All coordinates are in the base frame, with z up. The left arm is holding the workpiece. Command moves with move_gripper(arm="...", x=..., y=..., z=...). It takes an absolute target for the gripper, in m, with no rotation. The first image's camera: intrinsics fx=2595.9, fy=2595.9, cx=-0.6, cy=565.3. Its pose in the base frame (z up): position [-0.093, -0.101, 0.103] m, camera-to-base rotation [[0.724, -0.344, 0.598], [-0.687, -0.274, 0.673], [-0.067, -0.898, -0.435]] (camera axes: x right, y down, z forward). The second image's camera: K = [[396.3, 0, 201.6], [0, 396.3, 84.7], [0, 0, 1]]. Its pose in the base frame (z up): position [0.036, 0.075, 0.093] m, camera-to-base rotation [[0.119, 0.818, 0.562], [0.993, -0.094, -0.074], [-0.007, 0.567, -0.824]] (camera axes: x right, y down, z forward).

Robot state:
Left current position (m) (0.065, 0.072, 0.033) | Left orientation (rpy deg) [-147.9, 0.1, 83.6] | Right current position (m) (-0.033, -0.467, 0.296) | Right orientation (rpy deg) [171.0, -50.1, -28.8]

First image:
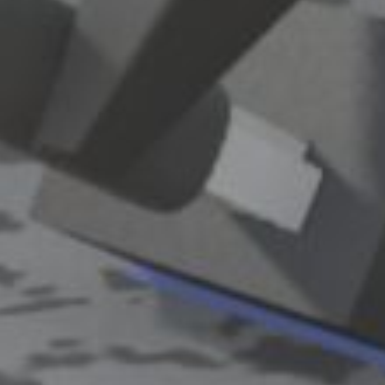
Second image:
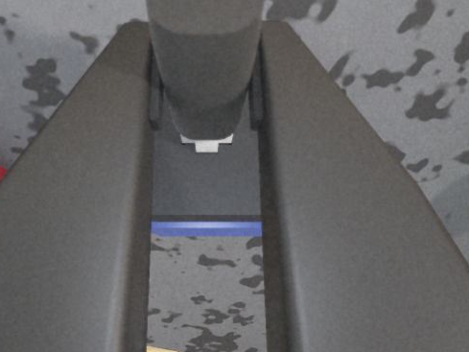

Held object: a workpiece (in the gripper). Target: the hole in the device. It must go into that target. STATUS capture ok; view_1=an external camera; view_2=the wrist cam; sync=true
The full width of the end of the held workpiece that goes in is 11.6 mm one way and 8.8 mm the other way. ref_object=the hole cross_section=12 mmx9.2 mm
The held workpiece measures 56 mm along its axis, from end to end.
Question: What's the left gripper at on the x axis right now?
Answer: 0.065

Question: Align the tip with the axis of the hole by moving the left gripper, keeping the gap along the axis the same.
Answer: move_gripper(arm="left", x=0.065, y=0.072, z=0.033)
